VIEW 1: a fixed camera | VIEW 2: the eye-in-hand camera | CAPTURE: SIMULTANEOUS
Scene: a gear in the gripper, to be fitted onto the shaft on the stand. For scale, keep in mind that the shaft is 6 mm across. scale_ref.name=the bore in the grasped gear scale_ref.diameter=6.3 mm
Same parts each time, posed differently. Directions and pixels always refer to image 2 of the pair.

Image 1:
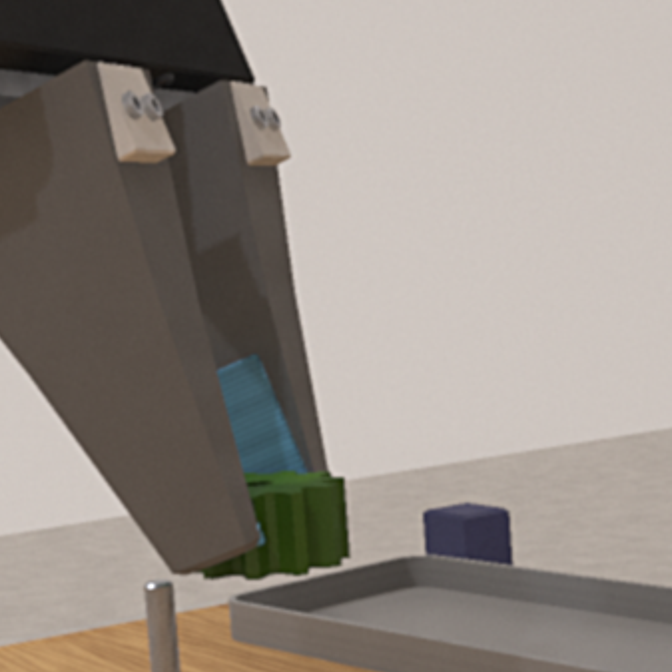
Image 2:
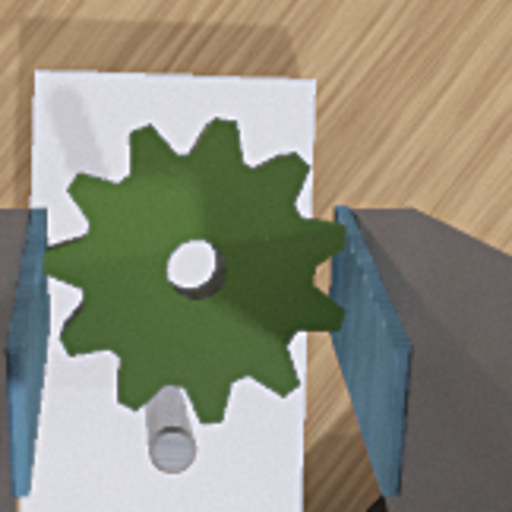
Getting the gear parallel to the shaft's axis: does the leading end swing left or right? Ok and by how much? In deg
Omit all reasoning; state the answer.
0 degrees
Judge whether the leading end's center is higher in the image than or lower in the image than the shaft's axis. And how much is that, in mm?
24 mm higher

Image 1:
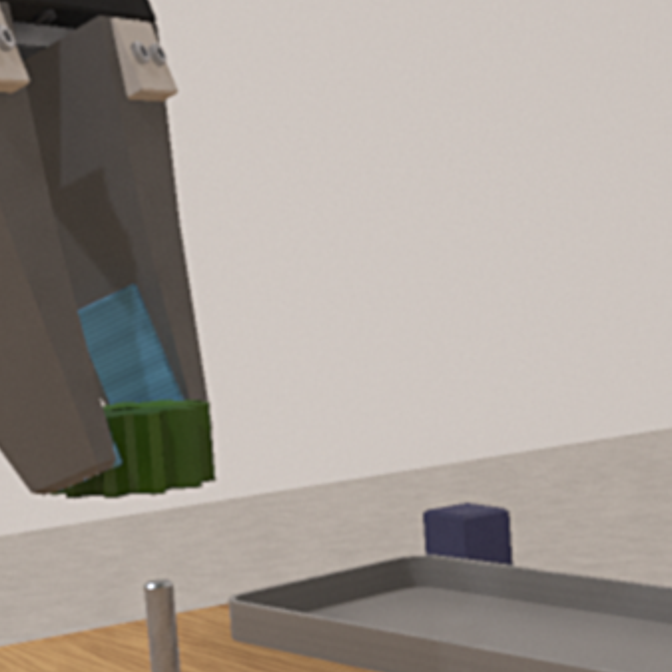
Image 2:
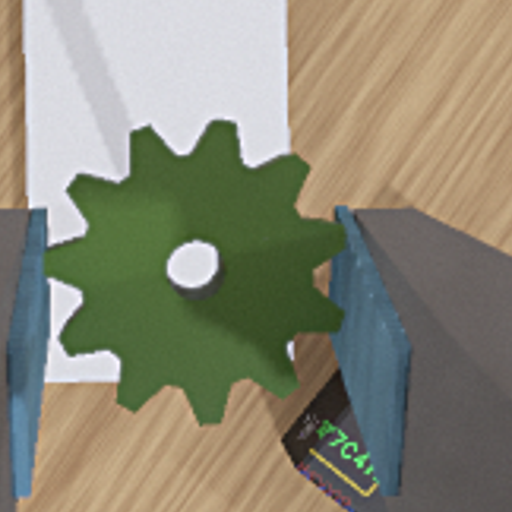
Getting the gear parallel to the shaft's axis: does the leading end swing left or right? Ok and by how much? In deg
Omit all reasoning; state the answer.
0 degrees
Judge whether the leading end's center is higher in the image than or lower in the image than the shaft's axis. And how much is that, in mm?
2 mm lower

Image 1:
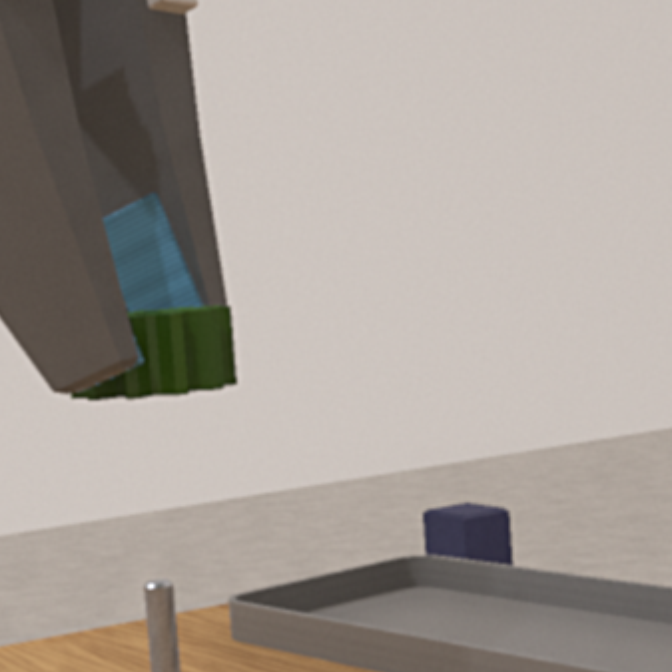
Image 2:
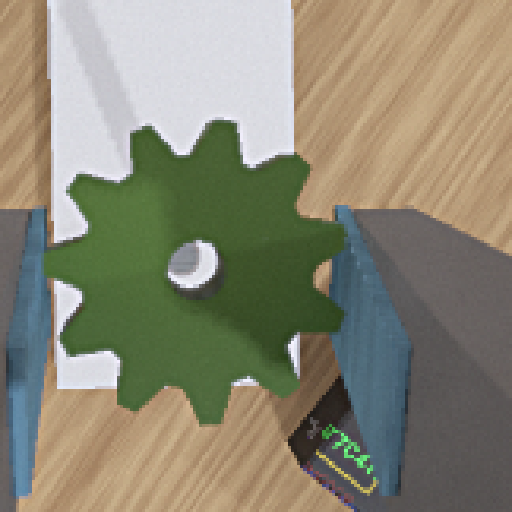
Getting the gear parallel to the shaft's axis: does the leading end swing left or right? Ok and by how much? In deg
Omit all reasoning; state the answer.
0 degrees
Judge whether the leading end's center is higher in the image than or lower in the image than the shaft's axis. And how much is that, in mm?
2 mm higher

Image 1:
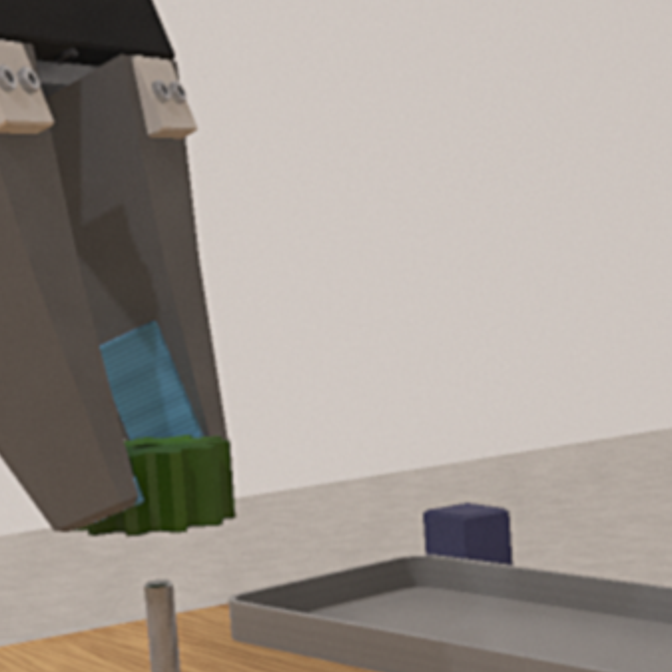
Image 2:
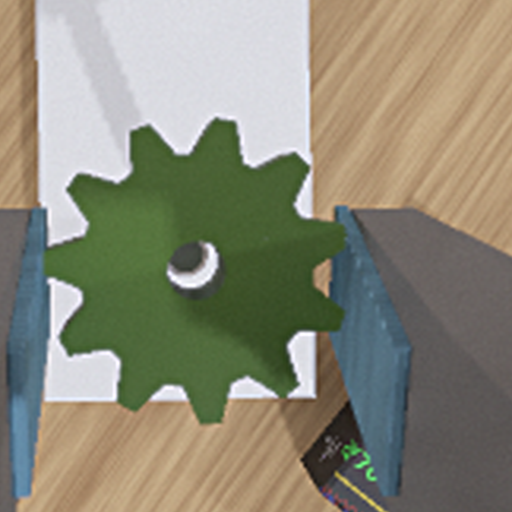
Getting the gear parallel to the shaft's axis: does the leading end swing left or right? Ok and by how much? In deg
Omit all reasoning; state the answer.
0 degrees
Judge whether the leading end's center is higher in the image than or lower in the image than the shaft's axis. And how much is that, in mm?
0 mm

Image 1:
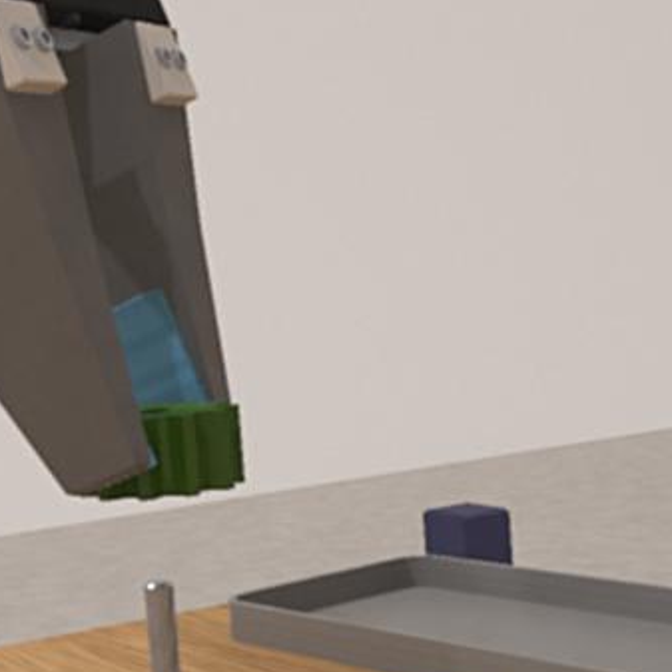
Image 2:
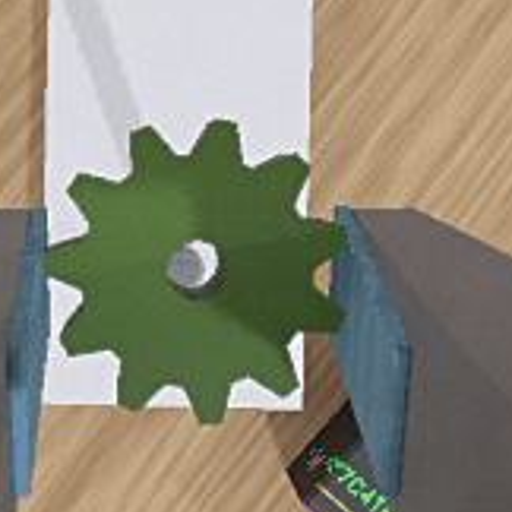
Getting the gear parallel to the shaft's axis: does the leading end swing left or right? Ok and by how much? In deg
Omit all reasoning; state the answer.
0 degrees
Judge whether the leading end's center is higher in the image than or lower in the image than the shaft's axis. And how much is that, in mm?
3 mm higher

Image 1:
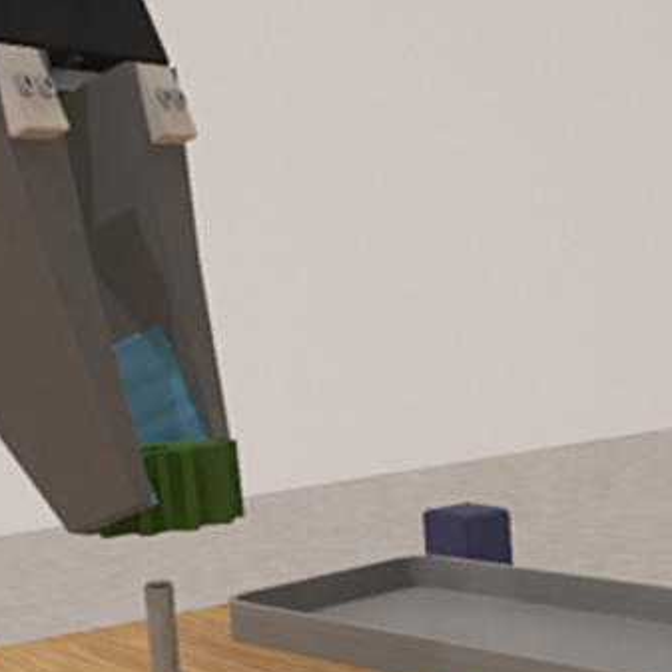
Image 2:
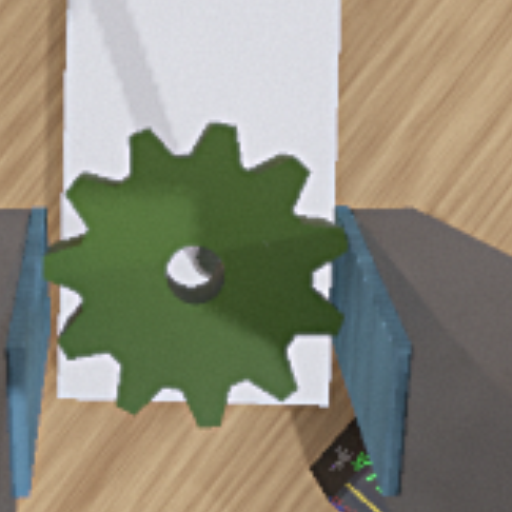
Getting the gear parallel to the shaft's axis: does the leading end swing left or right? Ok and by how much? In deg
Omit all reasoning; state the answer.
1 degree left
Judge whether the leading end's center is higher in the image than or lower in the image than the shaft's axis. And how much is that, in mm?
0 mm
